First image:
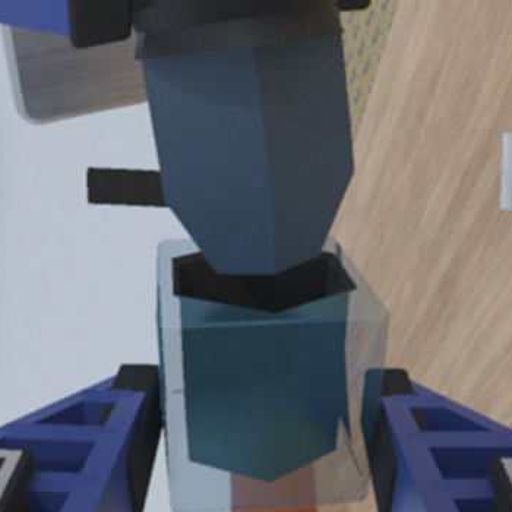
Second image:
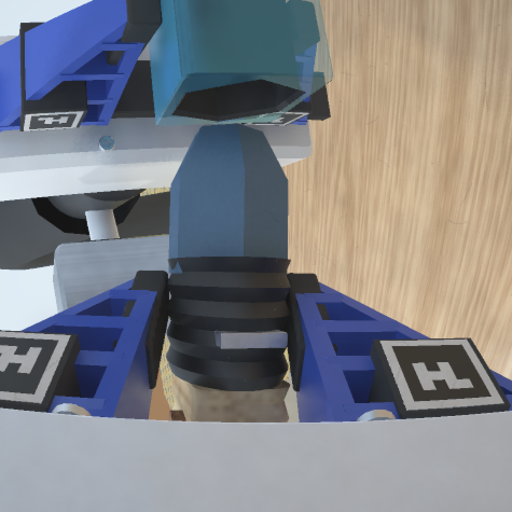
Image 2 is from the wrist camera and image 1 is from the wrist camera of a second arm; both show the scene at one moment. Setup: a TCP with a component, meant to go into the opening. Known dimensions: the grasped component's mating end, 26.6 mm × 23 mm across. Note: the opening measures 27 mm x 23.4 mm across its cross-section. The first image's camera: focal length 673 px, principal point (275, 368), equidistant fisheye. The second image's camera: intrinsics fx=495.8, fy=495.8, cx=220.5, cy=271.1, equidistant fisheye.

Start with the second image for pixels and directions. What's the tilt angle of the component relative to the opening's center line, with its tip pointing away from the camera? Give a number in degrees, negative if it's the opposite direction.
3.7
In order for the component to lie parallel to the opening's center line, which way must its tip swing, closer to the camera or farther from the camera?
Closer
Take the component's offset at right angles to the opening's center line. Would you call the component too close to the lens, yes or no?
No
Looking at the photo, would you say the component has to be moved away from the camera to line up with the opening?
No
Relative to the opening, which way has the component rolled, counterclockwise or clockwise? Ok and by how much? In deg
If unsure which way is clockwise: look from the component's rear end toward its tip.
Counterclockwise, 2.3 degrees
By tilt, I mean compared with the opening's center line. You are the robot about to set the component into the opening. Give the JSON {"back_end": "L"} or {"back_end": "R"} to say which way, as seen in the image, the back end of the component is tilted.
{"back_end": "L"}
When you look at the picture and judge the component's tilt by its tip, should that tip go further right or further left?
The tip should go further left.
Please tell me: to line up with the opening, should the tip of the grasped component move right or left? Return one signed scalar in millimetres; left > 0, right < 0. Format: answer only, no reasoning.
-3
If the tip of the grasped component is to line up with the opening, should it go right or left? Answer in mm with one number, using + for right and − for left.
3
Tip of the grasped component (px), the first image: (263, 254)
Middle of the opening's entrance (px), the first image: (259, 271)
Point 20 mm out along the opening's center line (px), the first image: (262, 134)
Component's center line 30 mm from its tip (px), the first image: (232, 27)
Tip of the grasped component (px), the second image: (228, 133)
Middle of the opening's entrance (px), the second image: (237, 102)
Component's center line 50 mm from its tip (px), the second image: (224, 361)
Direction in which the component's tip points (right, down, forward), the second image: [0.02, -1.00, 0.01]
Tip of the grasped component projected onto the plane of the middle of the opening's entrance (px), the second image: (225, 112)
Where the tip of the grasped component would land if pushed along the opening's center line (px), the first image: (262, 289)
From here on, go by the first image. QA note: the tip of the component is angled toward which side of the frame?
Right
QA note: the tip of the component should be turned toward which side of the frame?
Left
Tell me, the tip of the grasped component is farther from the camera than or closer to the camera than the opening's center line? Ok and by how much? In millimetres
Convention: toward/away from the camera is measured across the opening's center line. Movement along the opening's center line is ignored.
Closer, 7 mm
